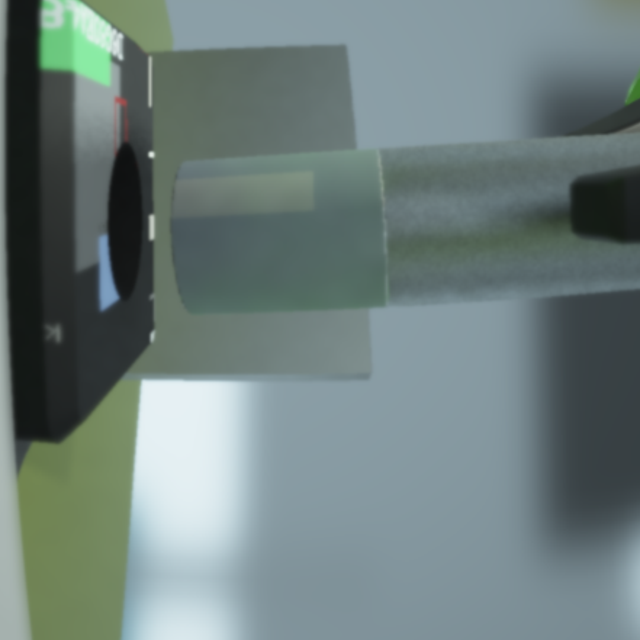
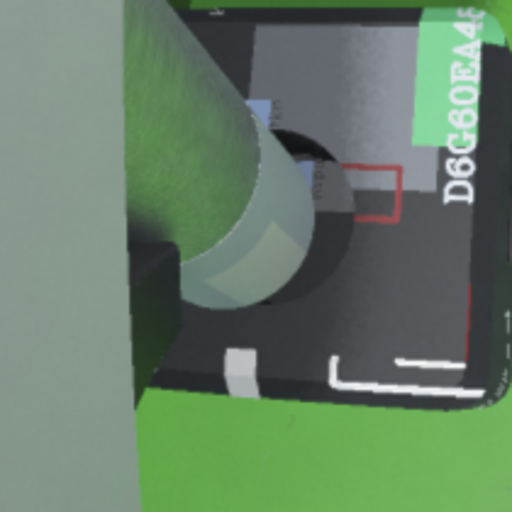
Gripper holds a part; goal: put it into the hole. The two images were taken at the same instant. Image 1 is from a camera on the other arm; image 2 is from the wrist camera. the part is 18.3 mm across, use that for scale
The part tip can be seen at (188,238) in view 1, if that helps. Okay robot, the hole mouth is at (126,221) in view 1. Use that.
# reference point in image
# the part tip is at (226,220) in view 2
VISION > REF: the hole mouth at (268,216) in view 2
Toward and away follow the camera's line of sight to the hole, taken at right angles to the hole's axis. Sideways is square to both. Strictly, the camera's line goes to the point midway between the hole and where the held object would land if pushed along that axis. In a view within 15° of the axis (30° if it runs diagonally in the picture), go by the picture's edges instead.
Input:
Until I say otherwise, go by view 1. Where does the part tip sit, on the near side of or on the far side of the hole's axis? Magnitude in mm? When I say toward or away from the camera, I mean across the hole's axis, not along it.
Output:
Far side, 1.7 mm
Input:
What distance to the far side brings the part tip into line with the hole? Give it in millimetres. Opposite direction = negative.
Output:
-1.7
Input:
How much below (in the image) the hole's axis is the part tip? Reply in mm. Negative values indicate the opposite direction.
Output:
1.9
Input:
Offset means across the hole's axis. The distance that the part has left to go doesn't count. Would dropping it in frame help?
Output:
No
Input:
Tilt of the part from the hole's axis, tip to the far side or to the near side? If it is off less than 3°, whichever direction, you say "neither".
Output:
Far side
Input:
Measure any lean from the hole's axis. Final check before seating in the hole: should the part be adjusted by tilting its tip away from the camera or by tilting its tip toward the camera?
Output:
It should be adjusted by tilting its tip 4.9° toward the camera.
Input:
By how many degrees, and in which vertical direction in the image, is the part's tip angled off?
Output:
3.2° down
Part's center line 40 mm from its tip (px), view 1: (525,218)
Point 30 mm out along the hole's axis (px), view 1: (382,222)
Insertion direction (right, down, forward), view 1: [-0.99, 0.00, 0.14]
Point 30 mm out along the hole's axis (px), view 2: (162,165)
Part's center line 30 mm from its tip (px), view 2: (128,138)
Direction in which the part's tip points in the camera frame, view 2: [0.09, 0.31, 0.95]
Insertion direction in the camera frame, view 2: [0.15, 0.24, 0.96]
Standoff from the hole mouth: 7.1 mm
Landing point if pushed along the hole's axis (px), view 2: (248,229)
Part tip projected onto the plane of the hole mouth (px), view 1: (129,237)
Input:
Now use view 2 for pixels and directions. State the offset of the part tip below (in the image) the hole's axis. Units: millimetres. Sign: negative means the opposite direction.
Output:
2.2
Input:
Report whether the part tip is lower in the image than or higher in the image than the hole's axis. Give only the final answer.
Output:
Lower
